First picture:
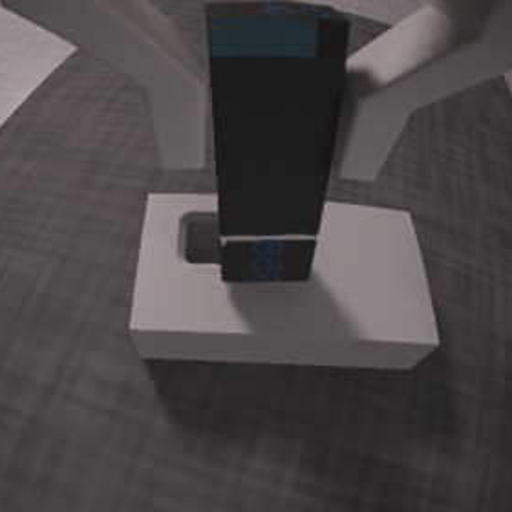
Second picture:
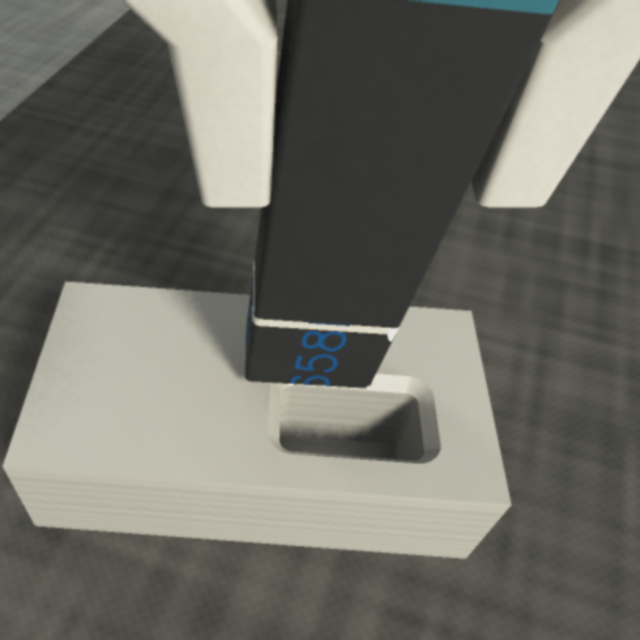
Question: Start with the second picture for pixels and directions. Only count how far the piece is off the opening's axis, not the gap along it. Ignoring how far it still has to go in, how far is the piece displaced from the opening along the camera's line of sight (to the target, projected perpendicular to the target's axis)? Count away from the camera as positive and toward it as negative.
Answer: +7.8 mm

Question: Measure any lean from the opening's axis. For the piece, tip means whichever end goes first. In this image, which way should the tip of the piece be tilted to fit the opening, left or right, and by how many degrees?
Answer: Right, 4.3 degrees

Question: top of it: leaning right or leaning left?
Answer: right

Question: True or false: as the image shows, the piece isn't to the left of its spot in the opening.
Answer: False

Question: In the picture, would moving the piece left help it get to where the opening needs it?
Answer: No

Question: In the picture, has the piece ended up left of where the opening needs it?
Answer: Yes

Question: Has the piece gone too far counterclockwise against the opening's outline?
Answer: Yes

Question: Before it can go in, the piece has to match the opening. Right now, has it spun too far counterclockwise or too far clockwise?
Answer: counterclockwise

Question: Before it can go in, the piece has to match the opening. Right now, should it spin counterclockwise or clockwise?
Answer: clockwise

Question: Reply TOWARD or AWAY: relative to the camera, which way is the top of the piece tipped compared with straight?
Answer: TOWARD

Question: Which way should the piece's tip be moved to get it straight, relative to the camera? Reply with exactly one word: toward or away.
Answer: toward

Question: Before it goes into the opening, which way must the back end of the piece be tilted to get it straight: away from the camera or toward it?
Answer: The back end must be tilted 7.6° away from the camera.
